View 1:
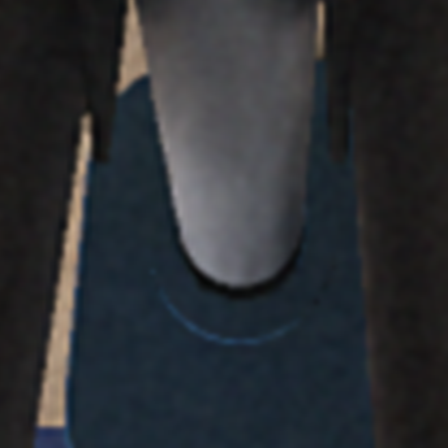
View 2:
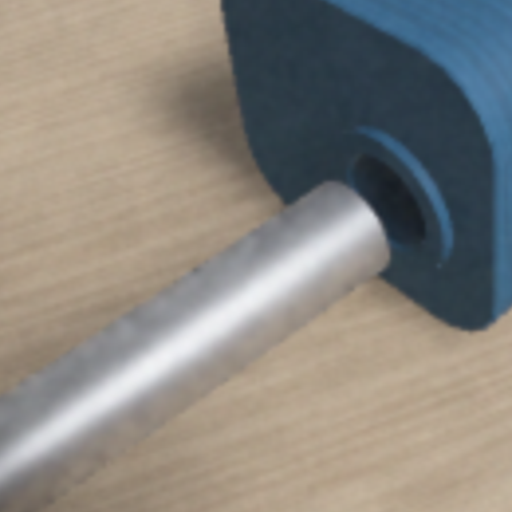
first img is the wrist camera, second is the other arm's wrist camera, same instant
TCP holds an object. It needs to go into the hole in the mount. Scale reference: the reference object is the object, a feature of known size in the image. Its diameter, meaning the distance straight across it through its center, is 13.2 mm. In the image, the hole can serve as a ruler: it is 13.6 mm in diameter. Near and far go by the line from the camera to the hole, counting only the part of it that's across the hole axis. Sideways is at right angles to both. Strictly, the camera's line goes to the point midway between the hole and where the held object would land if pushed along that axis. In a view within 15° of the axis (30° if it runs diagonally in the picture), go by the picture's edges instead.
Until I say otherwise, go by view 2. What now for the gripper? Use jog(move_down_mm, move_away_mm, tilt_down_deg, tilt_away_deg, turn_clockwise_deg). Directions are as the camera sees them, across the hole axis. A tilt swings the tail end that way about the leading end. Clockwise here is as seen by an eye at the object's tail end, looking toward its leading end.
jog(0.1, 0.0, 0, 0, 0)
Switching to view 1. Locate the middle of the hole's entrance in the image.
(242, 226)
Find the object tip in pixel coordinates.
(241, 213)
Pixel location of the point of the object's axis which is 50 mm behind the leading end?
(229, 26)
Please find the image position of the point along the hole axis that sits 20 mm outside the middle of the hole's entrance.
(238, 170)
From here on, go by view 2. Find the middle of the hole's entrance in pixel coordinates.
(385, 204)
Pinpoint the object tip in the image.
(353, 226)
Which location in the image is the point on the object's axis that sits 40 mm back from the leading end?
(91, 405)
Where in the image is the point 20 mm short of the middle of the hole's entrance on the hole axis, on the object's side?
(265, 287)
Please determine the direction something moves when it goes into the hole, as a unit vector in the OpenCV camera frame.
[0.75, -0.49, 0.44]
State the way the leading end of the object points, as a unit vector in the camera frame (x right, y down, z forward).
[0.75, -0.48, 0.44]
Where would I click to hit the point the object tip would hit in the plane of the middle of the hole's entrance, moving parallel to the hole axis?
(385, 203)
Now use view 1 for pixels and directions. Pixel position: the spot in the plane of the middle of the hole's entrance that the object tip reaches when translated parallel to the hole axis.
(242, 227)
